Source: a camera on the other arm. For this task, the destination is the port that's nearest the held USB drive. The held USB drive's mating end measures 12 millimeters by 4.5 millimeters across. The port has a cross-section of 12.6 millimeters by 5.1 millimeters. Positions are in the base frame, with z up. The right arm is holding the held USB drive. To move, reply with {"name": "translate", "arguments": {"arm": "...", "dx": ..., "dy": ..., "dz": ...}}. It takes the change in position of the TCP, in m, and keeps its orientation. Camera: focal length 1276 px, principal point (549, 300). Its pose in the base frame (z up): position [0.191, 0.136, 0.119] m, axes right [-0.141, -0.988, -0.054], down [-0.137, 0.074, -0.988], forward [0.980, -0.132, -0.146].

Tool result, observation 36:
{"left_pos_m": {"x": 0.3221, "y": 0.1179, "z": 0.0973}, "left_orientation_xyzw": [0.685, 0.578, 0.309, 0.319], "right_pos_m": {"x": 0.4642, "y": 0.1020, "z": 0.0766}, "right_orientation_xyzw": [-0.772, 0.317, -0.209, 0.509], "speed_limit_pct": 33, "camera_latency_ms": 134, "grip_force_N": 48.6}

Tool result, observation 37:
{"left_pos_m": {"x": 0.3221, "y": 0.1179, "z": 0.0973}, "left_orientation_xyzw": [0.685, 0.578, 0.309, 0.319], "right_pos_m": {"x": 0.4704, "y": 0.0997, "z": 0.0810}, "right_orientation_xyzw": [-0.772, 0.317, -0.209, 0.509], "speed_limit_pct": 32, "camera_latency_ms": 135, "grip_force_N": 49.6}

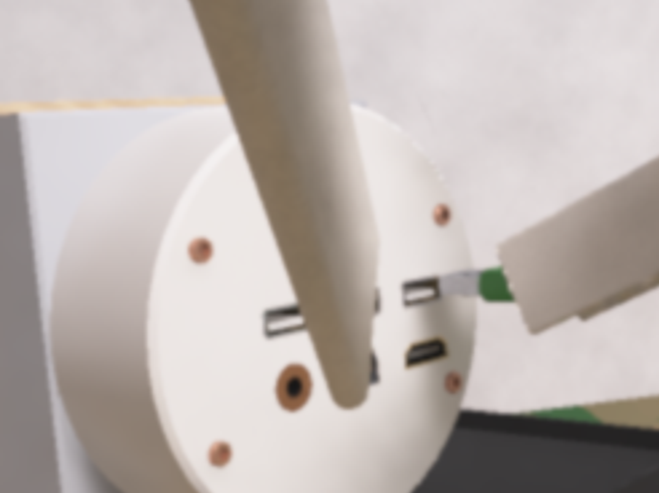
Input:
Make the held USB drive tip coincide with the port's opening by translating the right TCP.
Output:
{"name": "translate", "arguments": {"arm": "right", "dx": 0.0040, "dy": 0.0077, "dz": -0.0023}}
